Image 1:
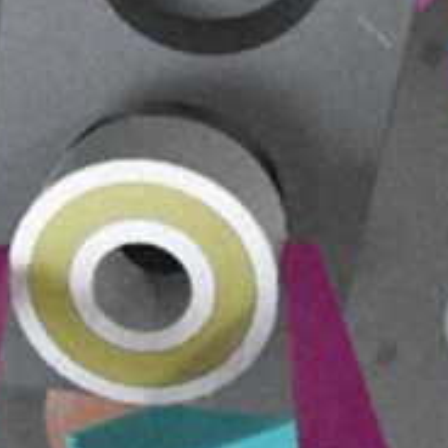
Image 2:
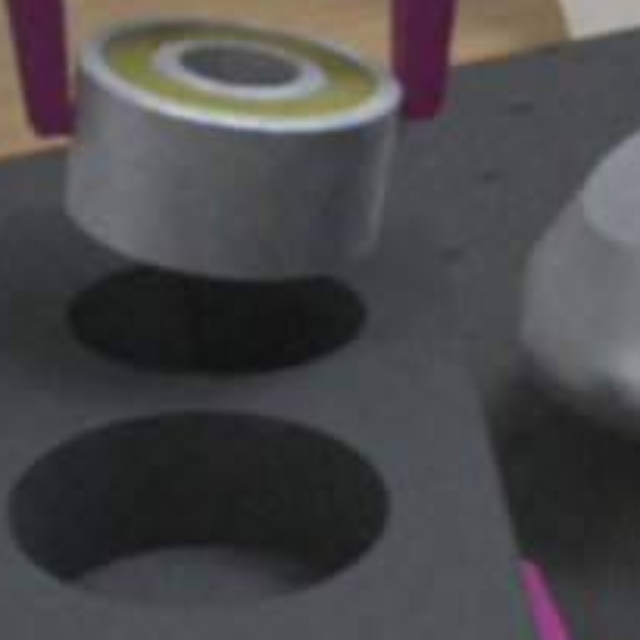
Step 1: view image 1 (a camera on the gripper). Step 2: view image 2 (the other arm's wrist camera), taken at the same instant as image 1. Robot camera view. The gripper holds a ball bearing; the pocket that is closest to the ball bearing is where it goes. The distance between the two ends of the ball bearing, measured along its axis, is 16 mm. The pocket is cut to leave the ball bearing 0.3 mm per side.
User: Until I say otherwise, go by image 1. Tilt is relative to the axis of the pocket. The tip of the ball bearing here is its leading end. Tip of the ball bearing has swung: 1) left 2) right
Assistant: 2

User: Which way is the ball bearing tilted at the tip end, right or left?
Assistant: Right

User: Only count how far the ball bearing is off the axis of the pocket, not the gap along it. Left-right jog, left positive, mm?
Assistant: -0.7 mm

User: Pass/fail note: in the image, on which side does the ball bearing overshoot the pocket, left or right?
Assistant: Left

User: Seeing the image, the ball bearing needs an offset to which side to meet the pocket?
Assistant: The right

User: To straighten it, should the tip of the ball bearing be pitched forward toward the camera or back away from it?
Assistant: The tip should be pitched forward toward the camera.

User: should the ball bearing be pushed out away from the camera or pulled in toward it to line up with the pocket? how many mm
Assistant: pushed out away from the camera, 3.5 mm

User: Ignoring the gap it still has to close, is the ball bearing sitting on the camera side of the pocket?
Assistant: Yes
